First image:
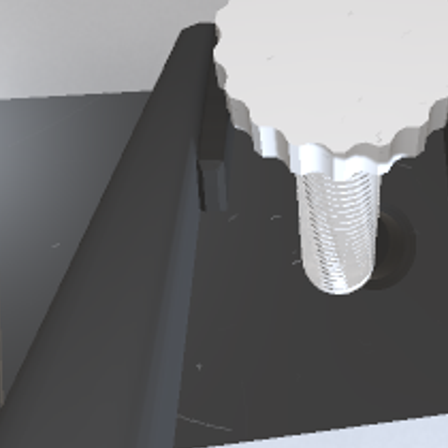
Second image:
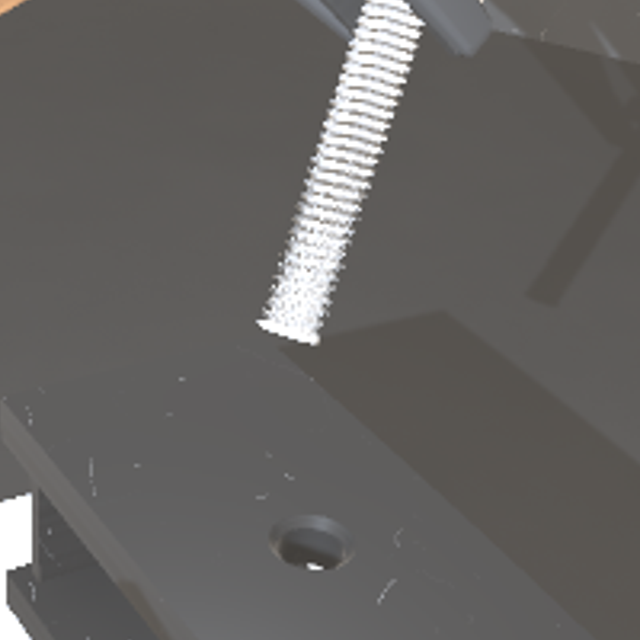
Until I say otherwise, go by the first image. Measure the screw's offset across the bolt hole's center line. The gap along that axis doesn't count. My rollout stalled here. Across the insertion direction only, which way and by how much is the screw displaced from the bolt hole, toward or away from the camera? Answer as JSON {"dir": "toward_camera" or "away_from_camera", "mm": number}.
{"dir": "toward_camera", "mm": 11.7}

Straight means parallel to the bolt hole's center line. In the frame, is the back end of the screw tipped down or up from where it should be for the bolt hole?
up

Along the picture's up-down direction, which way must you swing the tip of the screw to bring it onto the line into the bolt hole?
Upward

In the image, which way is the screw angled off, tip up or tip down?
Tip down

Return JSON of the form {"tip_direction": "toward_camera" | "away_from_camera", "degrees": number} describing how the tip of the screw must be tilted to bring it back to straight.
{"tip_direction": "toward_camera", "degrees": 23}

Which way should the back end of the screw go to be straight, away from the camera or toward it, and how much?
Away from the camera, 23 degrees.

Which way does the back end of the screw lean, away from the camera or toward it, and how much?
Toward the camera, 23 degrees.
